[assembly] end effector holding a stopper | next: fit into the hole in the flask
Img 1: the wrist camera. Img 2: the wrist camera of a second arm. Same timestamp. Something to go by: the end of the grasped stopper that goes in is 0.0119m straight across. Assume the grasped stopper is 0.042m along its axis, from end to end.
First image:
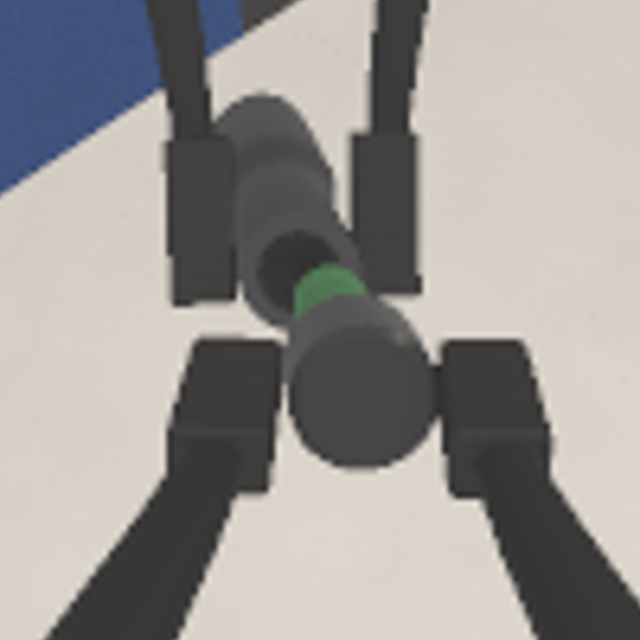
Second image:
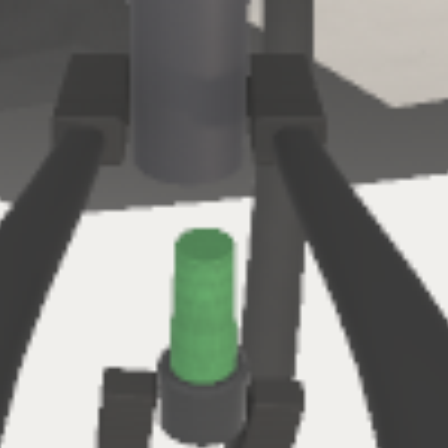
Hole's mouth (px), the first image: [299, 272]
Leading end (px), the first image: [329, 302]
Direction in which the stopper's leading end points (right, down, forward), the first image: [-0.14, -0.20, 0.97]
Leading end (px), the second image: [205, 244]
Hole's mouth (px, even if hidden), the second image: [188, 155]
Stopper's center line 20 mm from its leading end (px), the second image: [203, 333]
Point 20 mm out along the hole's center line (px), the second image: [187, 255]
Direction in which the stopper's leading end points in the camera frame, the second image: [0.01, -0.94, -0.35]
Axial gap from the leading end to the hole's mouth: 17.5 mm
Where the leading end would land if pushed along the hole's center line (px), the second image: [206, 155]
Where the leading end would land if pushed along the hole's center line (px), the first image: [319, 271]
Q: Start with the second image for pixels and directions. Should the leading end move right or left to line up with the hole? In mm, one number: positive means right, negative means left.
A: -2.9
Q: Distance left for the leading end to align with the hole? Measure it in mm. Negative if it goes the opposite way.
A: +2.9
